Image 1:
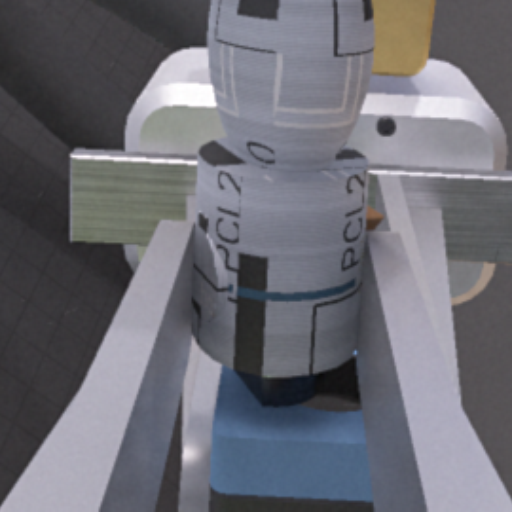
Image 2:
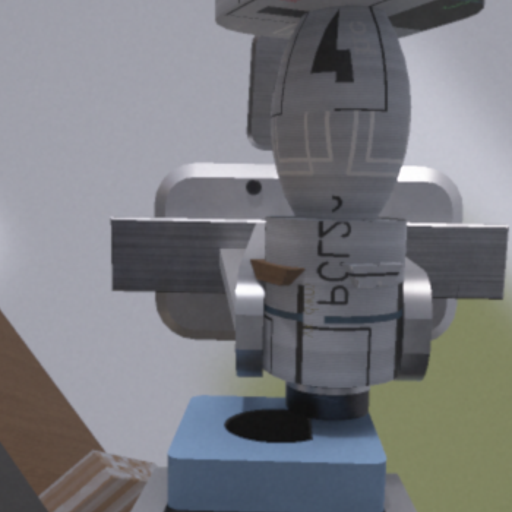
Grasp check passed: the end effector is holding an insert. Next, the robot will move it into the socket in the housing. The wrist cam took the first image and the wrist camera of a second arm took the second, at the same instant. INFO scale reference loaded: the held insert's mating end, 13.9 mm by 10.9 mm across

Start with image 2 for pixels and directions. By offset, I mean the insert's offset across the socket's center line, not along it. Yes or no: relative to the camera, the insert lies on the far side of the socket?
Yes

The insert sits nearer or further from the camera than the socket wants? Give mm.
Further, 4.6 mm.

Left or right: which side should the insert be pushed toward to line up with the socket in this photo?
left
